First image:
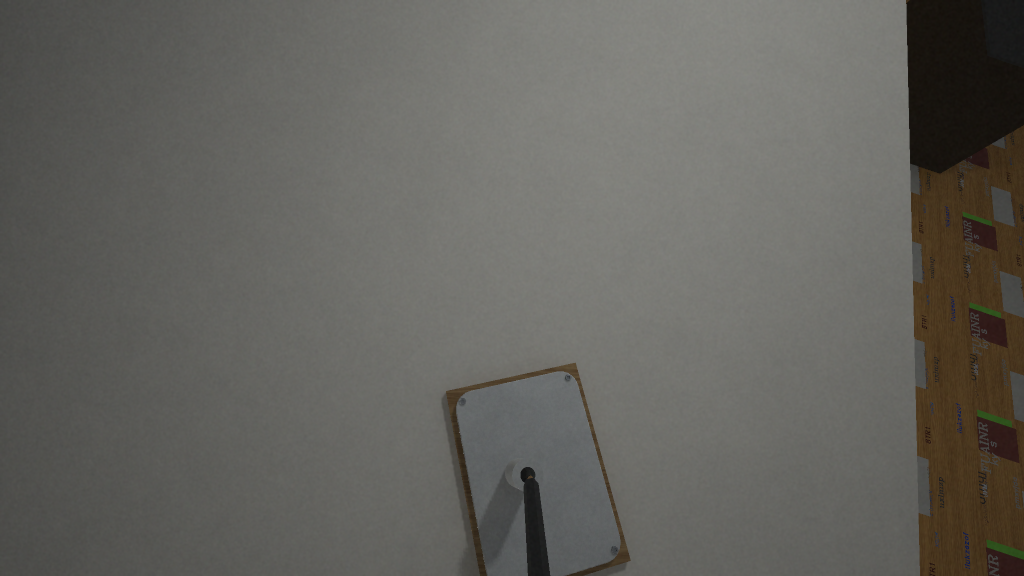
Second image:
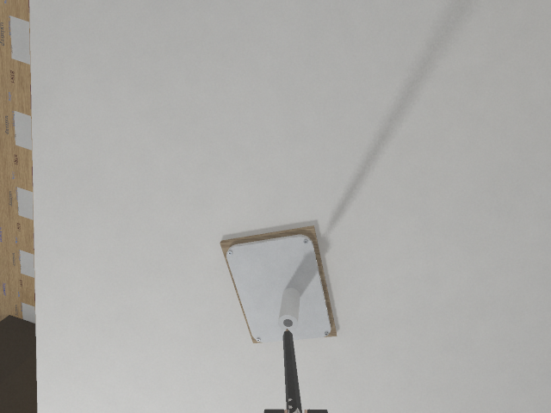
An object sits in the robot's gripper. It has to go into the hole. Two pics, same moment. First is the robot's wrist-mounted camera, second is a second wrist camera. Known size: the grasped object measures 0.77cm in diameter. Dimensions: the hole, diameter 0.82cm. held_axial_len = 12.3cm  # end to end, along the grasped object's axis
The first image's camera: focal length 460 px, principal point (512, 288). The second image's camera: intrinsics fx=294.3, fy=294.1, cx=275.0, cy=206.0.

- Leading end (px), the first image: (530, 475)
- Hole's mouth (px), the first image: (527, 475)
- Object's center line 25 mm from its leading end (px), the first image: (532, 498)
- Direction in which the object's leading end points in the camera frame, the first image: [0.00, -0.01, 1.00]
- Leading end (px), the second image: (287, 329)
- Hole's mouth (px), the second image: (288, 323)
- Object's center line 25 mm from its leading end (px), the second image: (288, 343)
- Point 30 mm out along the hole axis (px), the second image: (284, 352)
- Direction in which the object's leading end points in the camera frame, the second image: [0.00, -0.01, 1.00]
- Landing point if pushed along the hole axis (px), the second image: (287, 323)
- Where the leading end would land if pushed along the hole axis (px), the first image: (528, 475)

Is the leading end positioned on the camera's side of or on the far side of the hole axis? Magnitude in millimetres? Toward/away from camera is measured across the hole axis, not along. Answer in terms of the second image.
0 mm

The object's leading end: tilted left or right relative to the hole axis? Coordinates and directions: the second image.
Left

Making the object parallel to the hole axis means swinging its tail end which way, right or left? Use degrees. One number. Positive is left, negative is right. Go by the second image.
+5

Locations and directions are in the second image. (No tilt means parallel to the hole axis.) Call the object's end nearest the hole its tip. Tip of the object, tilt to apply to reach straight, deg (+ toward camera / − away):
21°

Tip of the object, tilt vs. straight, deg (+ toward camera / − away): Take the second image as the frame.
-21°
